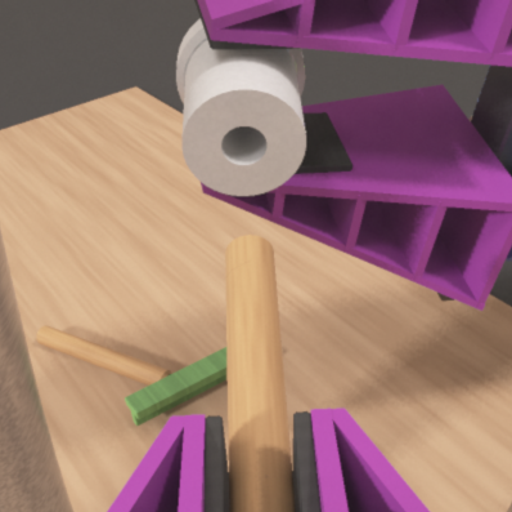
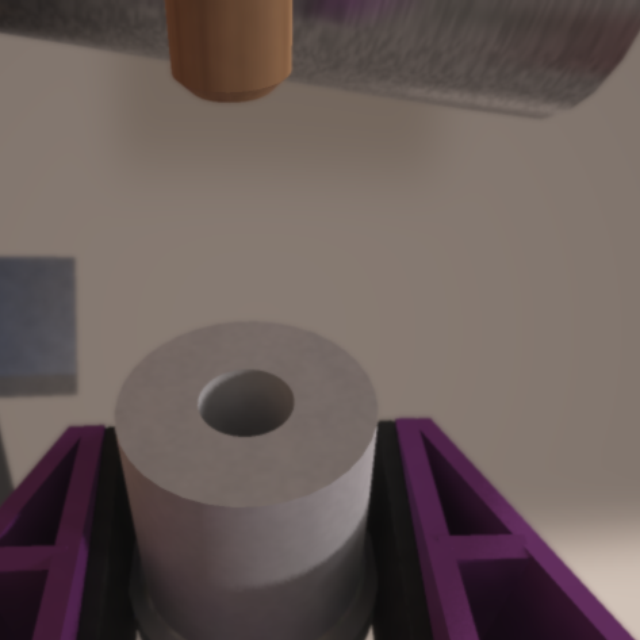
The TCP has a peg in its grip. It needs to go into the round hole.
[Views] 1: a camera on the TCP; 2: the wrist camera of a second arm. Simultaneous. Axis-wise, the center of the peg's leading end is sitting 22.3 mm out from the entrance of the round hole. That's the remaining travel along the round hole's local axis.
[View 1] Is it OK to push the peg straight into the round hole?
Yes. It's lined up and straight, so slide it straight in.
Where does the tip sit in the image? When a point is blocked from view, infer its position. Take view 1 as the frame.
(249, 248)
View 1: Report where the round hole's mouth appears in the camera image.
(244, 146)
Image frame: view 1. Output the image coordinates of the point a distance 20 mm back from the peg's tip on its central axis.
(255, 374)
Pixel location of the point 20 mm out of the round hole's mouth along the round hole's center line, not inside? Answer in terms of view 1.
(248, 236)
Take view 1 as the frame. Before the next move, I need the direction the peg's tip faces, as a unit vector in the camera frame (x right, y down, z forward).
[-0.03, -0.73, 0.68]
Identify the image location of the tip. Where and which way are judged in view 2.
(232, 86)
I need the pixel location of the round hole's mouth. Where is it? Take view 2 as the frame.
(246, 401)
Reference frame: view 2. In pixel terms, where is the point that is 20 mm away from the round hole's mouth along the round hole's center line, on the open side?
(234, 129)
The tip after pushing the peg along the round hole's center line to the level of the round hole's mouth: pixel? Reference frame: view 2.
(245, 401)
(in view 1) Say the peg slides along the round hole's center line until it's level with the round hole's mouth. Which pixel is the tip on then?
(244, 146)
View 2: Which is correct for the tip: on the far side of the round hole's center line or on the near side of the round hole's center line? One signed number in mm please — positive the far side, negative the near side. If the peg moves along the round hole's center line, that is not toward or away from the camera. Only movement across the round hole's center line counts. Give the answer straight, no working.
0
